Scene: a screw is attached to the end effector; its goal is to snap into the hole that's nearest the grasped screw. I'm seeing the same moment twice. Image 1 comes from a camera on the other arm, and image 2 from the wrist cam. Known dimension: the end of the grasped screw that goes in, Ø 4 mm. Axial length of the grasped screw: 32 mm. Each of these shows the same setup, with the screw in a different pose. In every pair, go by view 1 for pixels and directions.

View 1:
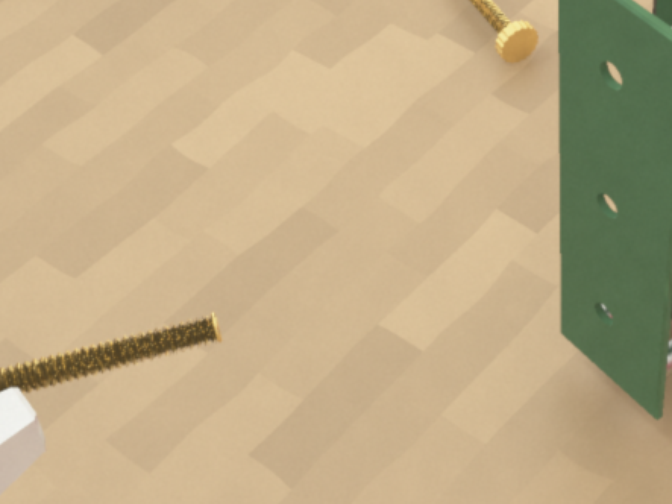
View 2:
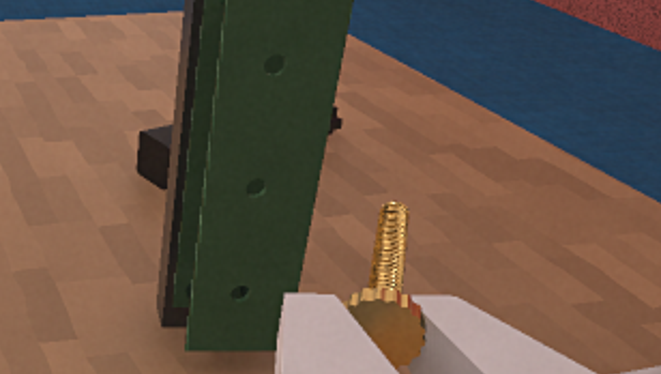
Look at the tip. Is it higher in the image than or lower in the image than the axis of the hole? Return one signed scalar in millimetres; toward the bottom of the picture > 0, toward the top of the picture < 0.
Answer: 0.2
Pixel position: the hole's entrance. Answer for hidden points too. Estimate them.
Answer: (610, 75)
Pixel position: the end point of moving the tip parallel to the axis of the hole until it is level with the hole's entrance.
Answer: (612, 76)
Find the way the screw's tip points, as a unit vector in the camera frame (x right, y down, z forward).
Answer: [0.95, -0.25, 0.19]

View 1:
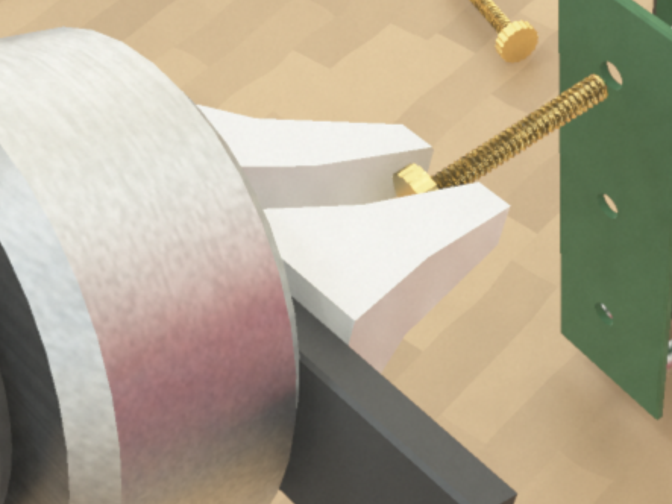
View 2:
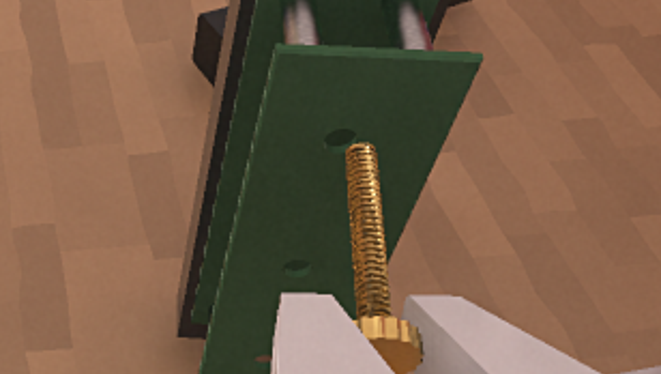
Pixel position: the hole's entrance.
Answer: (610, 75)
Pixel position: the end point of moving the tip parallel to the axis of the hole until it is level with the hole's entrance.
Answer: (619, 73)
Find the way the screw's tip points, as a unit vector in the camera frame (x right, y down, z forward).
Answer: [0.78, -0.52, 0.34]

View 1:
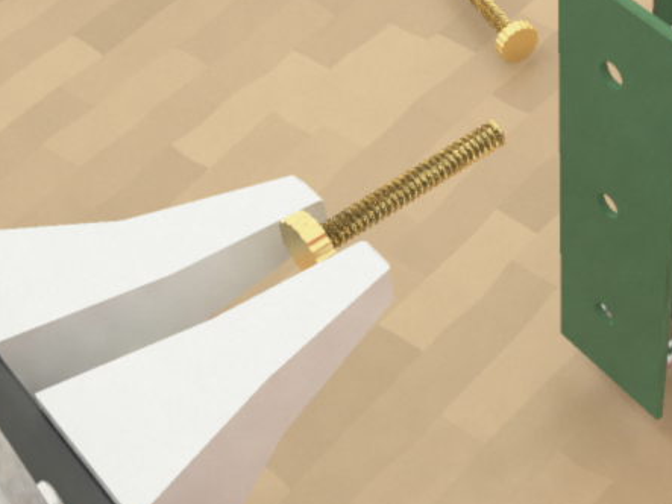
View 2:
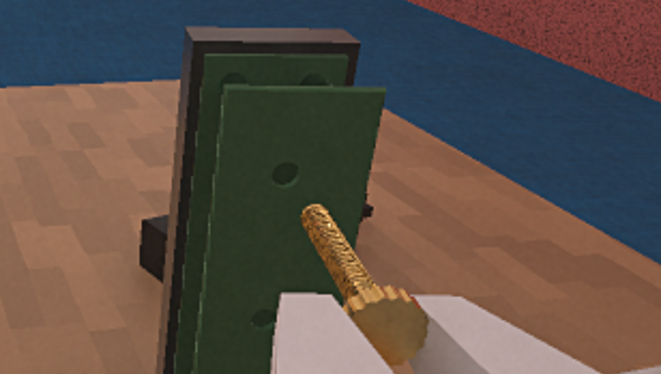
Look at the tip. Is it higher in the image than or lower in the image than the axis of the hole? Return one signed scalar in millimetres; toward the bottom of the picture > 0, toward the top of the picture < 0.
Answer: -1.8
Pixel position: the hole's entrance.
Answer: (610, 75)
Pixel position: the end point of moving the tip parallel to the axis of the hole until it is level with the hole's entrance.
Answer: (606, 63)
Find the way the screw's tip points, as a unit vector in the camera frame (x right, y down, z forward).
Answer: [0.76, -0.50, 0.41]

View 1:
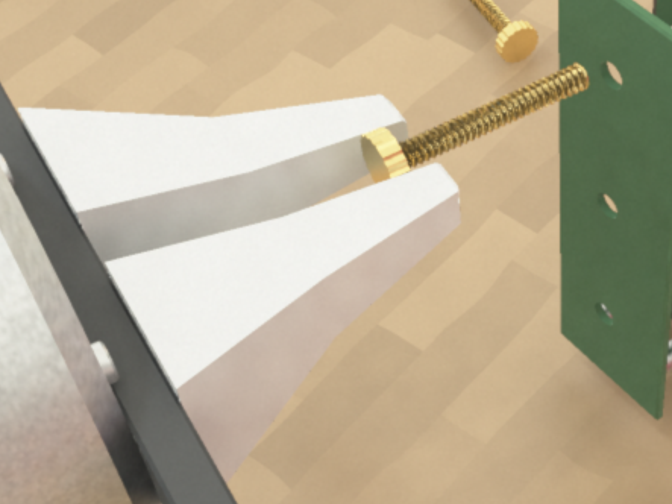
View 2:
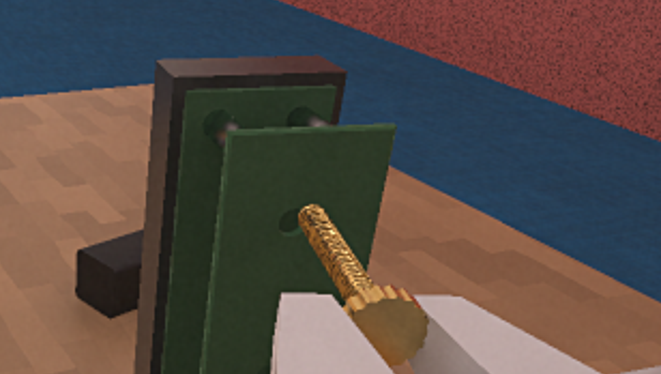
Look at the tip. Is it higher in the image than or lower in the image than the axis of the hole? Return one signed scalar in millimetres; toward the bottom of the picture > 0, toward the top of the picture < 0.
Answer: -2.2
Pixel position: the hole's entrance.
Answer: (610, 75)
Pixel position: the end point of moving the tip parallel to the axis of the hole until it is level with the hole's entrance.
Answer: (611, 57)
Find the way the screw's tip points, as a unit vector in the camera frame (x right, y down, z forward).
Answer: [0.85, -0.42, 0.33]
